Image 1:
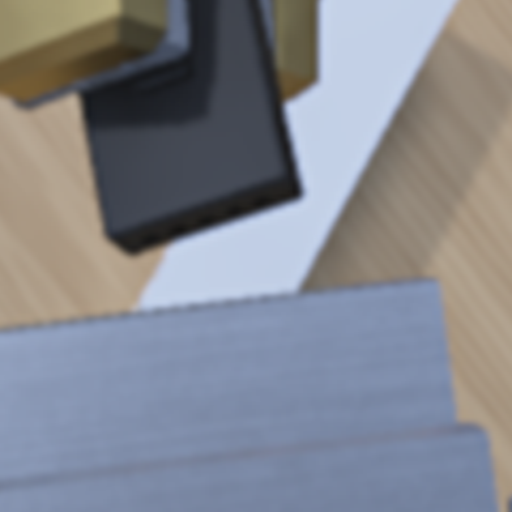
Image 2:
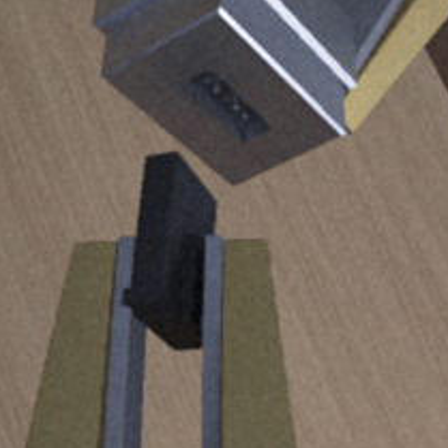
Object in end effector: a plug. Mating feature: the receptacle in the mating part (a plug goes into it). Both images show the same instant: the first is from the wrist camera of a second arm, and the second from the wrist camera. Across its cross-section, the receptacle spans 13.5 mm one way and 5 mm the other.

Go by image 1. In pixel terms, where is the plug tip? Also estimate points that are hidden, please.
(205, 220)

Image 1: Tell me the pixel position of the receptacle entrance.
(210, 332)

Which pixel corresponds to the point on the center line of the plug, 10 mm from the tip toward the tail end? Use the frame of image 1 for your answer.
(178, 86)

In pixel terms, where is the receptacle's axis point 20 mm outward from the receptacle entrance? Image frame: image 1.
(180, 29)

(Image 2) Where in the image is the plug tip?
(182, 178)

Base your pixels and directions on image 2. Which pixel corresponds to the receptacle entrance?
(226, 107)

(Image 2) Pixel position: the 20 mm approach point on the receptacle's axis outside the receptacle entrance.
(223, 234)

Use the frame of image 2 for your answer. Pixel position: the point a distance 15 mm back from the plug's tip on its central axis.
(172, 289)

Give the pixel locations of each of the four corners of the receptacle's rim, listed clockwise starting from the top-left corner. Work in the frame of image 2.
(177, 85), (209, 68), (273, 128), (242, 143)

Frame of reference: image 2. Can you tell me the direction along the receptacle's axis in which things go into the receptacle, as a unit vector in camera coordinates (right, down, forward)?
[-0.08, -0.81, 0.57]

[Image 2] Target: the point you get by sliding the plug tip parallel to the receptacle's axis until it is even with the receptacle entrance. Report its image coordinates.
(185, 125)

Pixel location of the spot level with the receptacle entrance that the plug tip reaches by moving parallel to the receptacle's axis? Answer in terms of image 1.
(219, 351)

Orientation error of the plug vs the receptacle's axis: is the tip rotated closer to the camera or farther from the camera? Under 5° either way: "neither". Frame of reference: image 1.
closer

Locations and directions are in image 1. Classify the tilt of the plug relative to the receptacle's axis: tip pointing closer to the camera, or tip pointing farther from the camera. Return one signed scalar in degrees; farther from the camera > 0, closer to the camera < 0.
-8

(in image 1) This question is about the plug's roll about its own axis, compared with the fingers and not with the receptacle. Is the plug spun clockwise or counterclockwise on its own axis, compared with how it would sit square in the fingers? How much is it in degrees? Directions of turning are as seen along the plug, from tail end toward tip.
counterclockwise, 19°

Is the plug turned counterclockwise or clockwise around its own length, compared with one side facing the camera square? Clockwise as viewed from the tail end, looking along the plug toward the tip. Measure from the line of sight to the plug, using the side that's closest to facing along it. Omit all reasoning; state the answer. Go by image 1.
clockwise

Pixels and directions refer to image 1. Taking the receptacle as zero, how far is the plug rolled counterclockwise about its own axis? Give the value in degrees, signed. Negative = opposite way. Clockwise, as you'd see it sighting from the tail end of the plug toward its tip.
-17

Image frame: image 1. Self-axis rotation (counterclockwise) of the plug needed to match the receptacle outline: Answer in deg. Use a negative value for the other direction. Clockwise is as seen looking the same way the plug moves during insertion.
17

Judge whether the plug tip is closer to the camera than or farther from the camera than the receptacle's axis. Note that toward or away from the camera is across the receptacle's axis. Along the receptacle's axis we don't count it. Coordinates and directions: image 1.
farther

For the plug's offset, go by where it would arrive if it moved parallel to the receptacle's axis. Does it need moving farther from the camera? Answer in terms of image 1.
No.

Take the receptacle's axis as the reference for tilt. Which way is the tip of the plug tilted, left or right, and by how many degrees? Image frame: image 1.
Right, 6 degrees

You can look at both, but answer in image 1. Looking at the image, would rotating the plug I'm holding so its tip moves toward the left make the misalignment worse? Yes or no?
No
